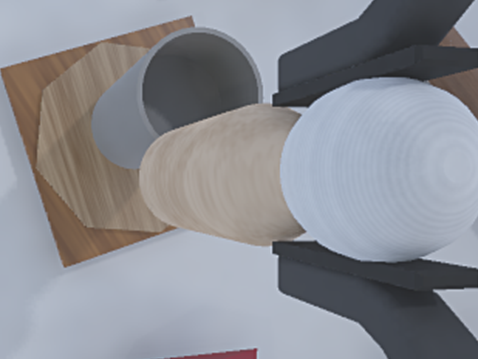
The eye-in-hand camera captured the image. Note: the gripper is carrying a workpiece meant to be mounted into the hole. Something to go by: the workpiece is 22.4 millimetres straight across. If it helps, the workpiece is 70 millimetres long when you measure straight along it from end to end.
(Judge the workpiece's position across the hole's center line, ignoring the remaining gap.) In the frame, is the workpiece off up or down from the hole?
down

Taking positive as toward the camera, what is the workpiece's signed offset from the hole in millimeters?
+8.5 mm

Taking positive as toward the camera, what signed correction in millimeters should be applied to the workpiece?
-8.5 mm

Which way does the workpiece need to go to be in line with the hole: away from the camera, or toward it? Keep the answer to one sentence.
It needs to go away from the camera.
